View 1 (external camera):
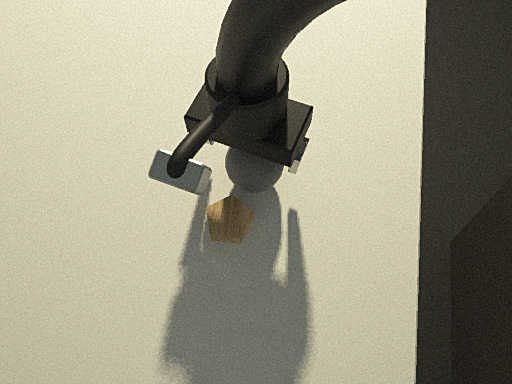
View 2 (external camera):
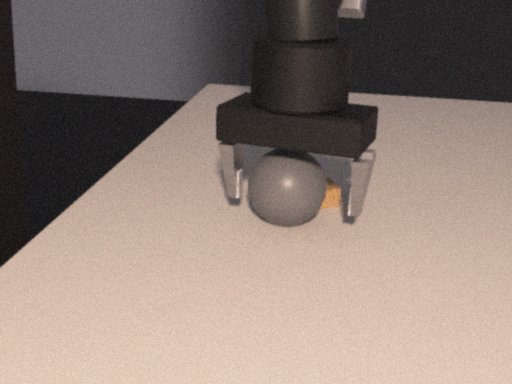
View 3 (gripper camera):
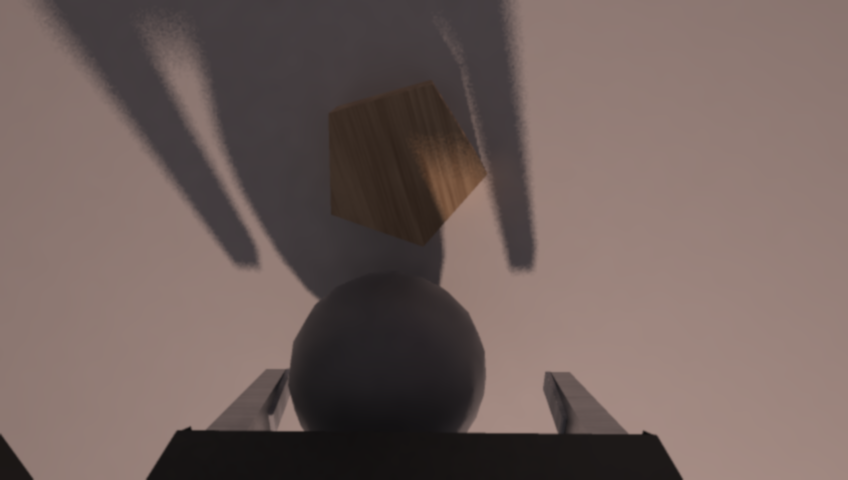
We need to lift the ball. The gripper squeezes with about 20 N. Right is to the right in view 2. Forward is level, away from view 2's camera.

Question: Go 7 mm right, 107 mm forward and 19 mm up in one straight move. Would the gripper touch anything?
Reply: No.
